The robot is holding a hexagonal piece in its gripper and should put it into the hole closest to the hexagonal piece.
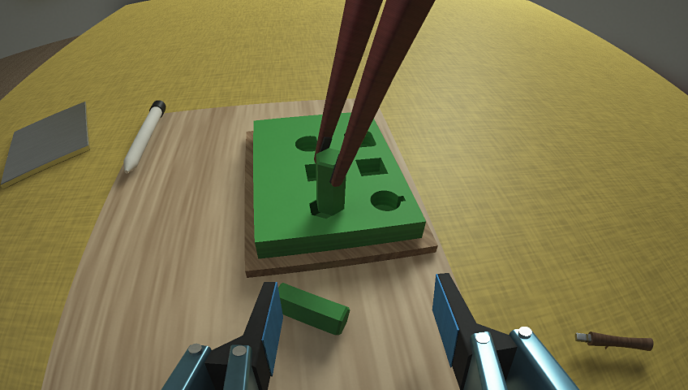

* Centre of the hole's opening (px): (323, 207)
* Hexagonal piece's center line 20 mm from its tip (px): (330, 177)
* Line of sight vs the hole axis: 47 degrees
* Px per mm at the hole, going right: 1.9
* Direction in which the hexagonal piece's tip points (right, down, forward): [-0.03, 0.73, 0.69]
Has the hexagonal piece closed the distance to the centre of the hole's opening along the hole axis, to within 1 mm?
Yes
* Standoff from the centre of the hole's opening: 0.4 mm
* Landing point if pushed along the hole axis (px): (330, 207)
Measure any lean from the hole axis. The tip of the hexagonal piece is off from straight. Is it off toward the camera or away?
away
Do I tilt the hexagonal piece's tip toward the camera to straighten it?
Yes.
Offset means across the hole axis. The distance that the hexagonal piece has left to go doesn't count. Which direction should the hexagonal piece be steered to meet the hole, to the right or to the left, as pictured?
It should be steered to the left.
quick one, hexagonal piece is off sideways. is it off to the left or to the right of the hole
to the right
